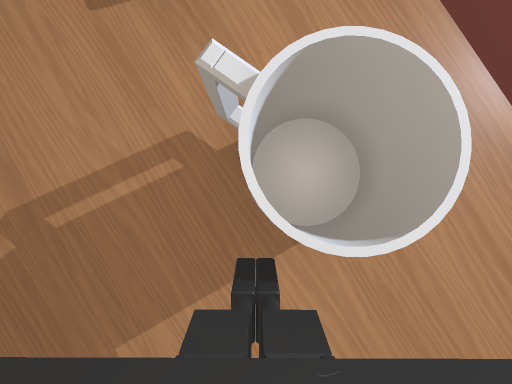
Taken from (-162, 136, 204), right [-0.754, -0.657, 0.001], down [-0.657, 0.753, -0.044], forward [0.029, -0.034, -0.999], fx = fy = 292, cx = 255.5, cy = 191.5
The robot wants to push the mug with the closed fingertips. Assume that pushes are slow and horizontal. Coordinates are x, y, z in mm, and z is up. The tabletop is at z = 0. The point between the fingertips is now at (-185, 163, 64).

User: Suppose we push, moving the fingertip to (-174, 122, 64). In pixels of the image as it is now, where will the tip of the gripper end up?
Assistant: (295, 198)

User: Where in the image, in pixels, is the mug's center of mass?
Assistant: (309, 156)

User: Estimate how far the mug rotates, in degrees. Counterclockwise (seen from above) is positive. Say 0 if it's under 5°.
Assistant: 0
